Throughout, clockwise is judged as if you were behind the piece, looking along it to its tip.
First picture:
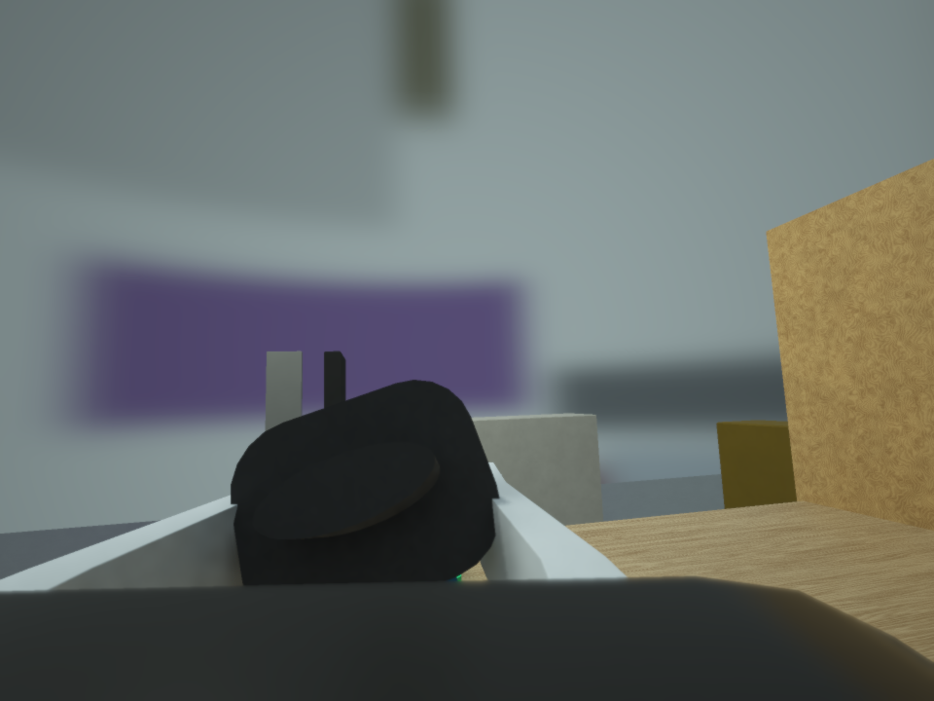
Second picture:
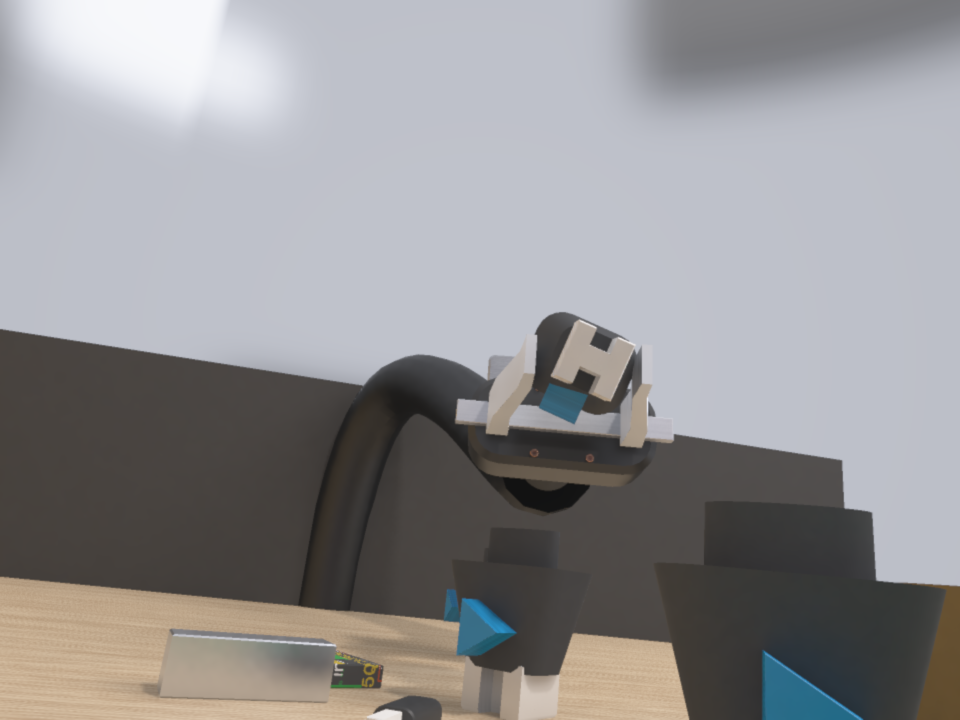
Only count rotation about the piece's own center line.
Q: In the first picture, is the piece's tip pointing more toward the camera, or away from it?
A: away

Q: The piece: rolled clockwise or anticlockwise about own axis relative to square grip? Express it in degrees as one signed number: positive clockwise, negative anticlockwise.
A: -19.1

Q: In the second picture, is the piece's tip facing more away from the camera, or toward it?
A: toward
